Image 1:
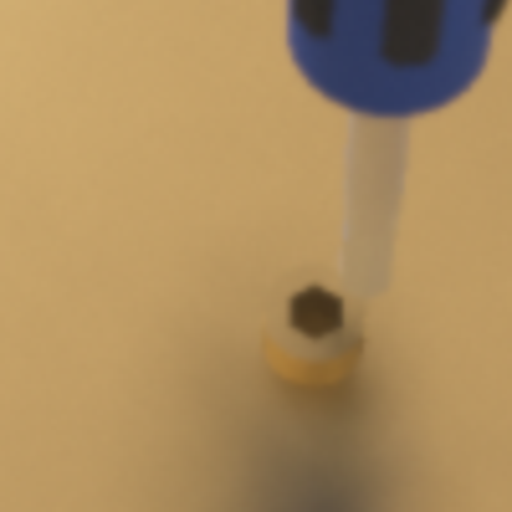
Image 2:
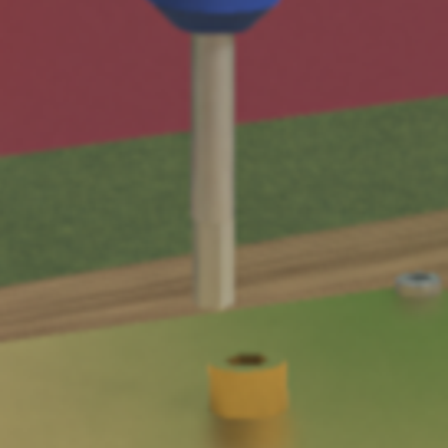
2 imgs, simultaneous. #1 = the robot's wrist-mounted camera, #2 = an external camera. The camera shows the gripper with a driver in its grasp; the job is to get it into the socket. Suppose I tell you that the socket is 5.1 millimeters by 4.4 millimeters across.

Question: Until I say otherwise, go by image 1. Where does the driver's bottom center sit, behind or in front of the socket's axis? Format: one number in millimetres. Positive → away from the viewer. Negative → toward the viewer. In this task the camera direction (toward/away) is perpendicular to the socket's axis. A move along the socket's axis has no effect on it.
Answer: 0

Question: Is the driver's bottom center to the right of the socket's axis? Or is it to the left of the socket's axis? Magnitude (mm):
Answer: right, 4 mm

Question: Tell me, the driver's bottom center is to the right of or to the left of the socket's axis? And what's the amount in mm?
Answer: right, 4 mm

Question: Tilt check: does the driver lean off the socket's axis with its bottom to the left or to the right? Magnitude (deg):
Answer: right, 1°

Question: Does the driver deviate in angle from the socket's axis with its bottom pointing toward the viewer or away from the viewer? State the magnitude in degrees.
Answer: toward, 6°

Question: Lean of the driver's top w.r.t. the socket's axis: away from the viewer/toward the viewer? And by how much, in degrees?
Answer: away, 6°
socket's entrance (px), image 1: (315, 311)
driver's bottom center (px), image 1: (364, 277)
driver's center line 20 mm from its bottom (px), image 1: (378, 141)
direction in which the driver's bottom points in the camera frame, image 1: [-0.01, 0.57, 0.82]
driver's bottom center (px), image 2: (213, 304)
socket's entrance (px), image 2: (247, 360)
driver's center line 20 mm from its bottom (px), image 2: (212, 125)
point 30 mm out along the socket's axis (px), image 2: (236, 88)
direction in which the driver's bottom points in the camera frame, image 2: [-0.05, 0.90, 0.42]
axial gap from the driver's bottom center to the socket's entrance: 7 mm
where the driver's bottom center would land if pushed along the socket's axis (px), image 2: (216, 365)
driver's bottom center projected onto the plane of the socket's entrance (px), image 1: (360, 311)
